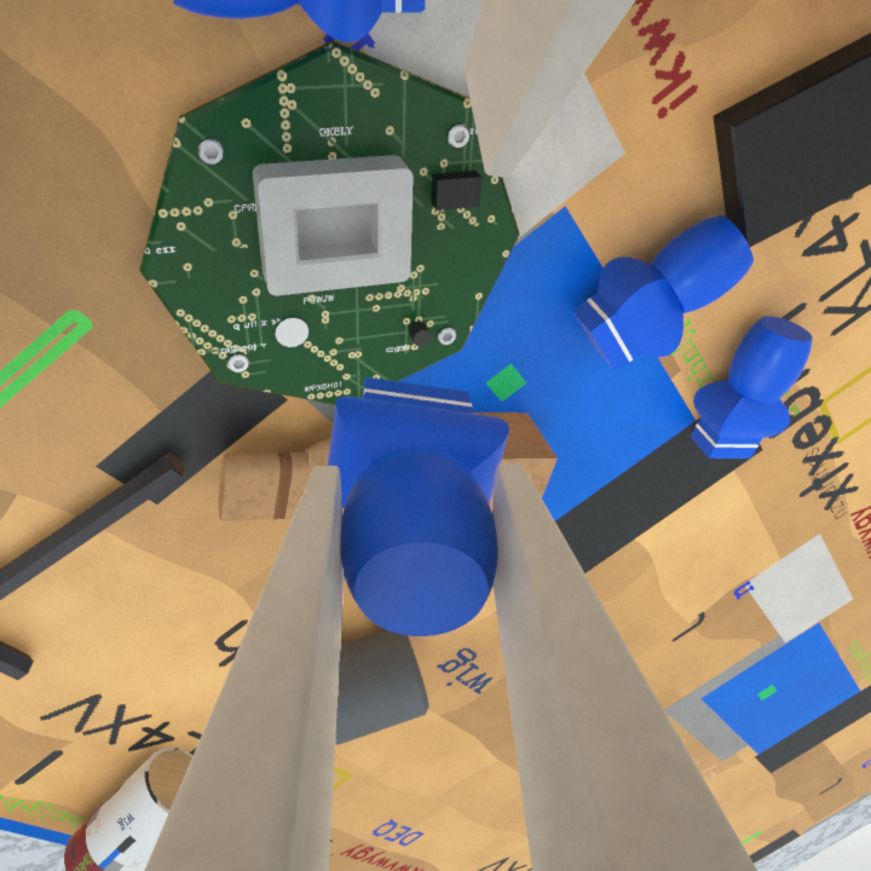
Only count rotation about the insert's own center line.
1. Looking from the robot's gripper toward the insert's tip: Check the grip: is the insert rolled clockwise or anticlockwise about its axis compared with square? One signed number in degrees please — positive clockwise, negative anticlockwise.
10
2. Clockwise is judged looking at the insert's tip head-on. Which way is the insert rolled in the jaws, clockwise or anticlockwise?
anticlockwise
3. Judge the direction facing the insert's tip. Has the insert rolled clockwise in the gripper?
no
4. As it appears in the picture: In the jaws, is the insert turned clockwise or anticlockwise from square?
clockwise
